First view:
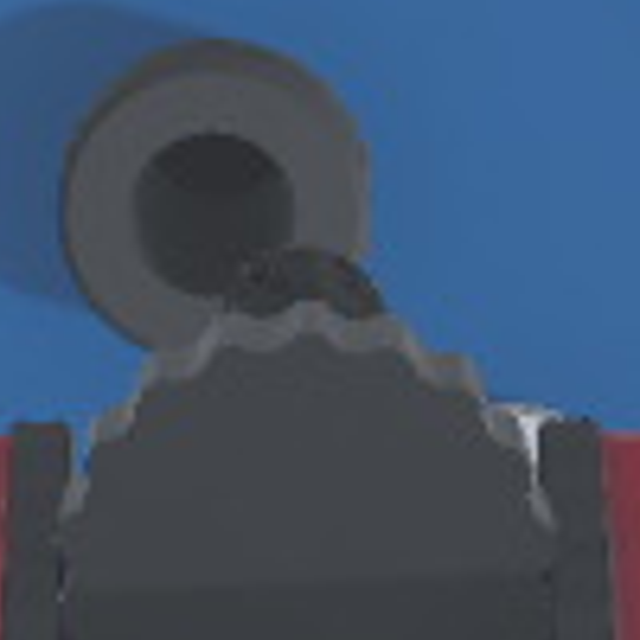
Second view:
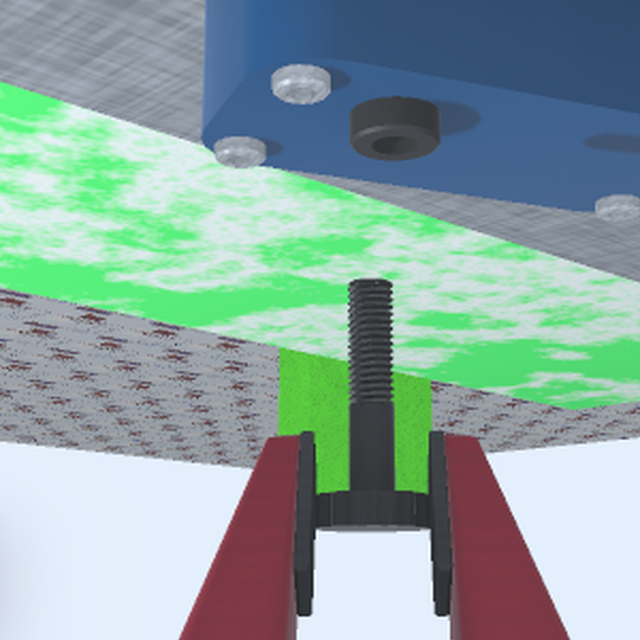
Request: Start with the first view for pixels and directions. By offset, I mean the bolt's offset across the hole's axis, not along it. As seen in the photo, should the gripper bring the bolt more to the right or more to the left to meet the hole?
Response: It should bring it more to the left.
